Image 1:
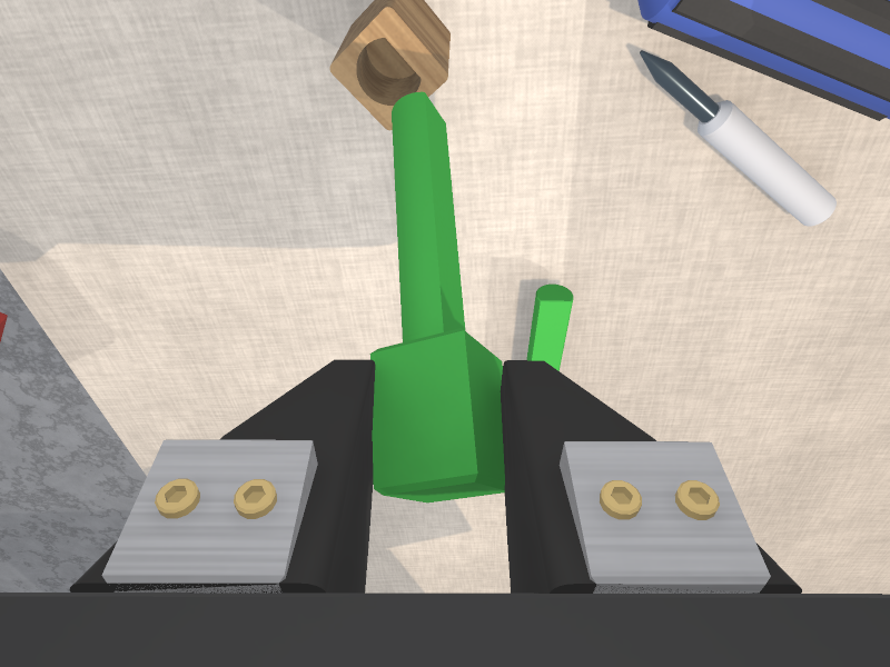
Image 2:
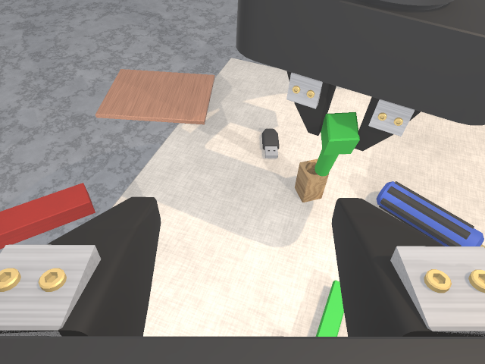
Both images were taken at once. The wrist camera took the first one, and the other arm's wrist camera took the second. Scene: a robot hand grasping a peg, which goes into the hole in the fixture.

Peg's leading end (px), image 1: [420, 113]
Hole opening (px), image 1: [389, 72]
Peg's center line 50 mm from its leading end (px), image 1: [436, 328]
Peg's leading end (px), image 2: [322, 168]
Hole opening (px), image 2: [314, 168]
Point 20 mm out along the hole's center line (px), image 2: [318, 150]
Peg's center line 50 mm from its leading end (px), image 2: [333, 145]
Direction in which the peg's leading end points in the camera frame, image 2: [0.05, 0.27, 0.96]
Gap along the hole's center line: 8 mm
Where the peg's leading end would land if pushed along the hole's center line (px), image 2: [320, 175]
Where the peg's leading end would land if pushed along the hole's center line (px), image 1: [422, 99]

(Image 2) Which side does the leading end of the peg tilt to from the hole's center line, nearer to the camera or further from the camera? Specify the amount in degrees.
Further, 26°

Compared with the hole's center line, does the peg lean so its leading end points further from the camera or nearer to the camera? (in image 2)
Further

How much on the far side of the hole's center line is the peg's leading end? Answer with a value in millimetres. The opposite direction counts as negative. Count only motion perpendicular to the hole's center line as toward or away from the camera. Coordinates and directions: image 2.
-6

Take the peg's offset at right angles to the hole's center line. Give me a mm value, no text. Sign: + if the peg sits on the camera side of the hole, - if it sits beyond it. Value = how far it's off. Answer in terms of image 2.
6

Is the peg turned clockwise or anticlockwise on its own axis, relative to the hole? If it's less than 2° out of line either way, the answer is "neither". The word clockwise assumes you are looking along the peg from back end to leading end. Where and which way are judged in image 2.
Clockwise

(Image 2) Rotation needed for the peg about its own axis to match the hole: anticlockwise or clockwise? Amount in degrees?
Anticlockwise, 16°
